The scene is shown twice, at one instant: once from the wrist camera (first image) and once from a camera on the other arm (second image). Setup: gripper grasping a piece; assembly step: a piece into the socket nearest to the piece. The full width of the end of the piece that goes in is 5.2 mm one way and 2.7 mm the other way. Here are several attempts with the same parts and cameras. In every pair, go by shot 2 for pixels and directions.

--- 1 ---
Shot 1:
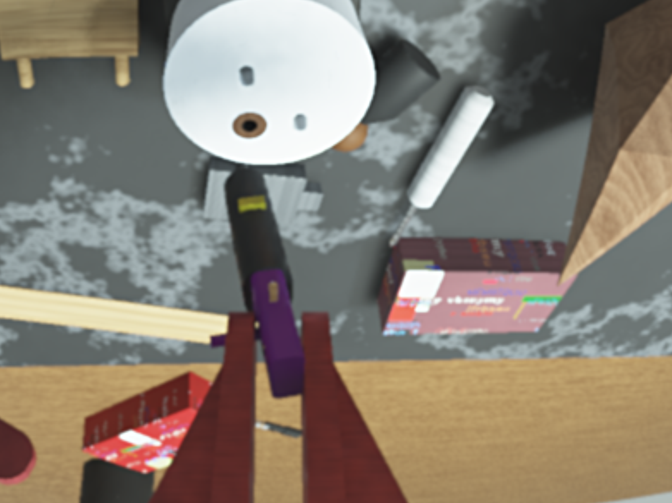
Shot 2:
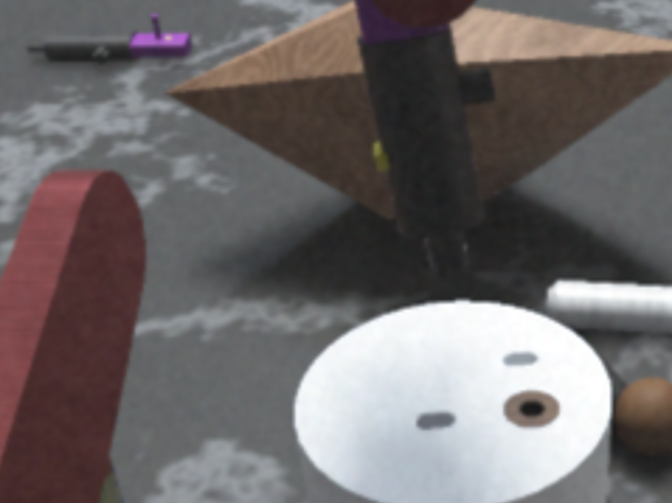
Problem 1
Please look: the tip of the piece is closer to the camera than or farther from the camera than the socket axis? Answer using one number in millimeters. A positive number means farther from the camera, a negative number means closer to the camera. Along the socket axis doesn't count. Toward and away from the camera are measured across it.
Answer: -1.9

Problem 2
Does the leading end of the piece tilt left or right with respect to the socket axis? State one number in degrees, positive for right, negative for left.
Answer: 7.0

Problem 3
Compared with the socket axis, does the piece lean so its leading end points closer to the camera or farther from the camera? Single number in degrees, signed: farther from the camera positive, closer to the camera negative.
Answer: -6.2

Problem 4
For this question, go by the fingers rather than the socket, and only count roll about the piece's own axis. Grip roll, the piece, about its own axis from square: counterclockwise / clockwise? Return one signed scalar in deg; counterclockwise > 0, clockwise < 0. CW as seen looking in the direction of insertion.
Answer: 1.8
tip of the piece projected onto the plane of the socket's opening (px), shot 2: (458, 426)

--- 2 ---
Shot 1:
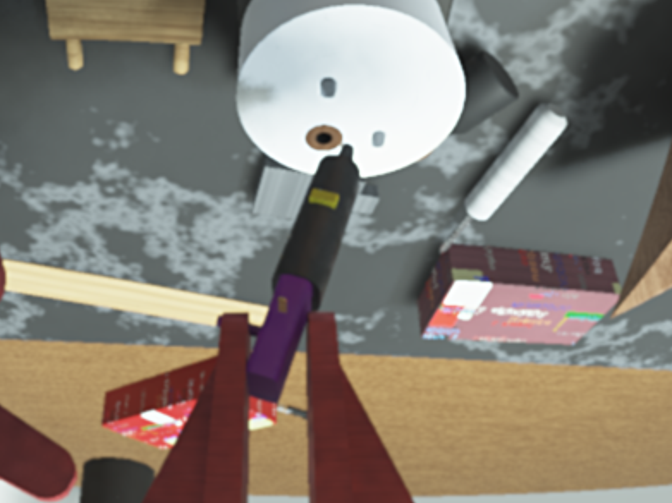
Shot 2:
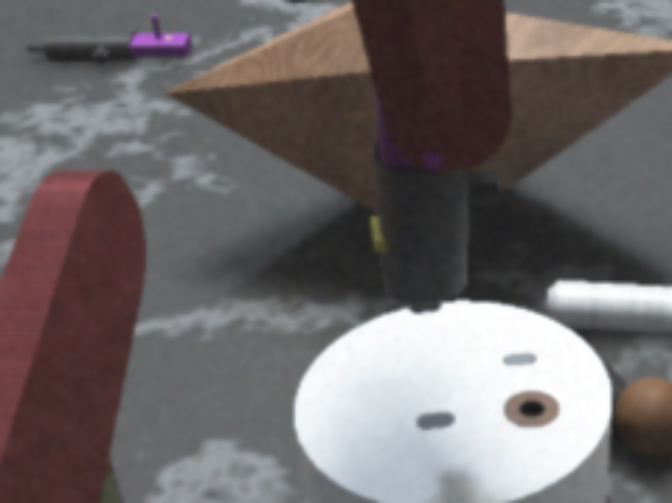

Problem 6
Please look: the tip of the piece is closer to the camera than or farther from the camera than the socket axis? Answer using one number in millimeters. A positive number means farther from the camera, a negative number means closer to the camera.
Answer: 2.7

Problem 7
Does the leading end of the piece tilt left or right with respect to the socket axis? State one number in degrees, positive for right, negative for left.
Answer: -1.7

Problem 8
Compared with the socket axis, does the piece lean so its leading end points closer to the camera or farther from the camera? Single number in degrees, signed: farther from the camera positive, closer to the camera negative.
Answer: 18.0

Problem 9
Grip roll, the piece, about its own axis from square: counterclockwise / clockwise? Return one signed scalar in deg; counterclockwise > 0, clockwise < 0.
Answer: 2.1
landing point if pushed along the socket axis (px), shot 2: (432, 408)

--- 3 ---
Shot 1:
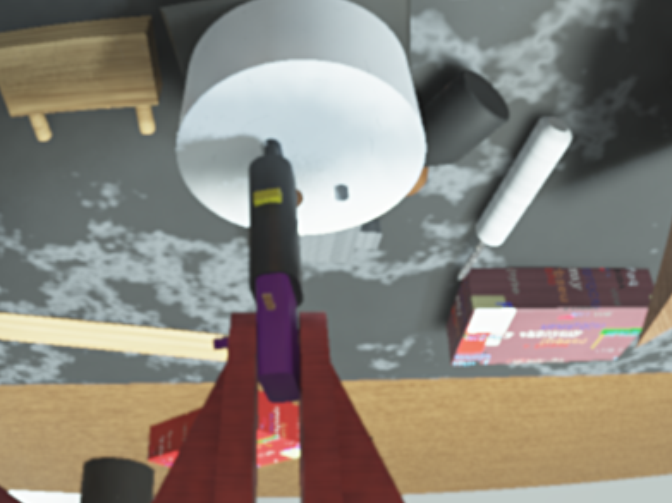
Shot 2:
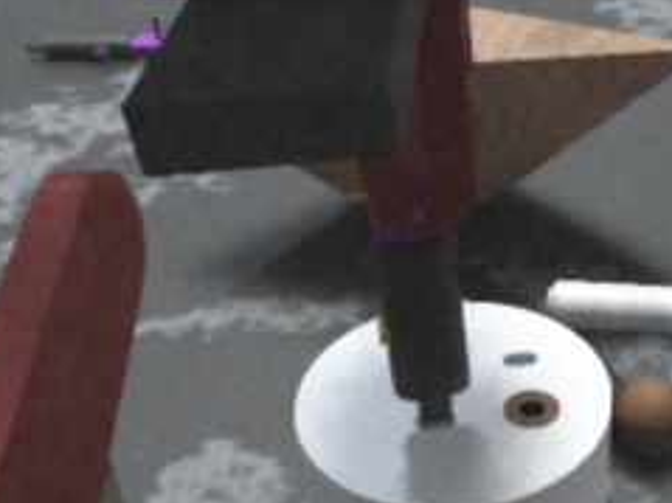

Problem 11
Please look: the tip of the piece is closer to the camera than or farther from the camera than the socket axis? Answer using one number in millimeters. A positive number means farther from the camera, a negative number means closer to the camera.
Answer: -0.1

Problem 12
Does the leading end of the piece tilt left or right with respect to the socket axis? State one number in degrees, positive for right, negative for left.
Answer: 2.8

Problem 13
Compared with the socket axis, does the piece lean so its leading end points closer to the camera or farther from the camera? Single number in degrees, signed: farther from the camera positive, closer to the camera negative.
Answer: -2.0

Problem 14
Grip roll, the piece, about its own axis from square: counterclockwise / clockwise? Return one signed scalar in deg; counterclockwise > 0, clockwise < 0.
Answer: 10.7
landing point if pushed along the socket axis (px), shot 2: (437, 420)

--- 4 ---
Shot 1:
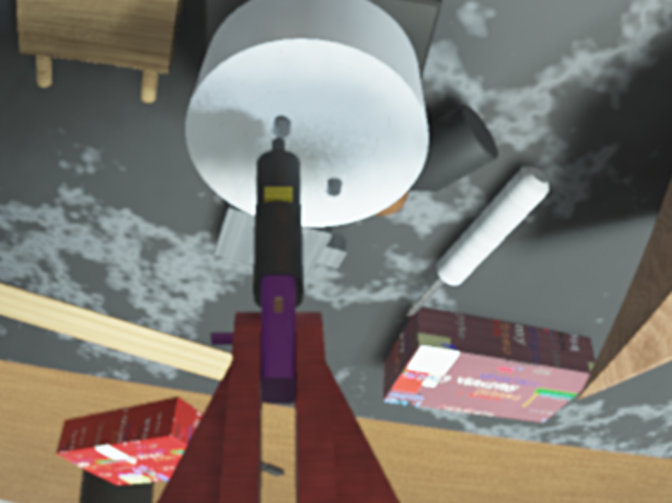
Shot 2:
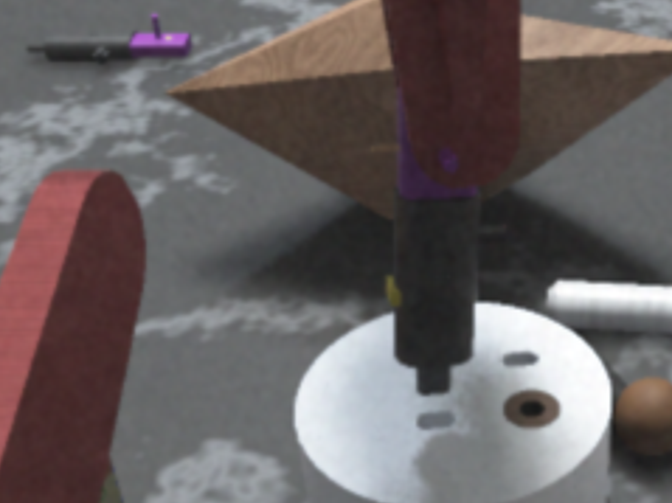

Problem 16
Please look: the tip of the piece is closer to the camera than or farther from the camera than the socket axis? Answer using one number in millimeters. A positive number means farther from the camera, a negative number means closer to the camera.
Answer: 0.0

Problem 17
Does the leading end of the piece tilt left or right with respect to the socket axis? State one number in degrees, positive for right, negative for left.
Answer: -4.1

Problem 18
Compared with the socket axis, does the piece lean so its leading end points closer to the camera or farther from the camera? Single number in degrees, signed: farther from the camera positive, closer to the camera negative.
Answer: -5.4

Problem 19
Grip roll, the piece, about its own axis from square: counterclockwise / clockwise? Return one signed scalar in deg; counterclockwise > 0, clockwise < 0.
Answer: 0.0
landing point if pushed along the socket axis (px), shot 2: (435, 419)
